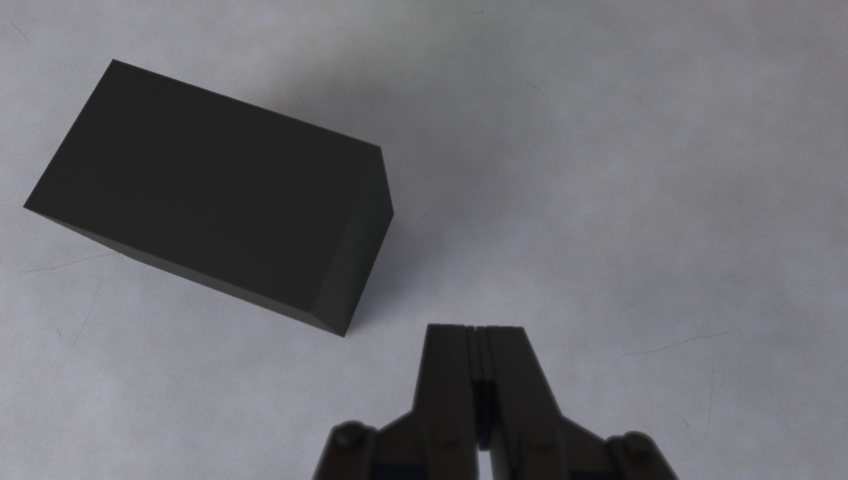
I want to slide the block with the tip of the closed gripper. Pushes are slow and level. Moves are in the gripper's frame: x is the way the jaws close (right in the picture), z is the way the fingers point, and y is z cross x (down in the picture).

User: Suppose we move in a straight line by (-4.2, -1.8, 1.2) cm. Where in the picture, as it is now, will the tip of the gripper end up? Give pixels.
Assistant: (310, 264)

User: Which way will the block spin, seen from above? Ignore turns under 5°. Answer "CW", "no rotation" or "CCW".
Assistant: no rotation

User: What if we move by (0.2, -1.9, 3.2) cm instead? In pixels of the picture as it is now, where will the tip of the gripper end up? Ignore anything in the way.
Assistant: (477, 242)

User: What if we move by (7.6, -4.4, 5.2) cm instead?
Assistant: (719, 153)

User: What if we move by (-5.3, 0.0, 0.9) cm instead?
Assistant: (267, 333)

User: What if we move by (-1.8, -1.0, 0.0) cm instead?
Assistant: (400, 316)

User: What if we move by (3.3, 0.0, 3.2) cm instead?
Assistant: (578, 307)

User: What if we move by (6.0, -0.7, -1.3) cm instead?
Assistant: (761, 370)
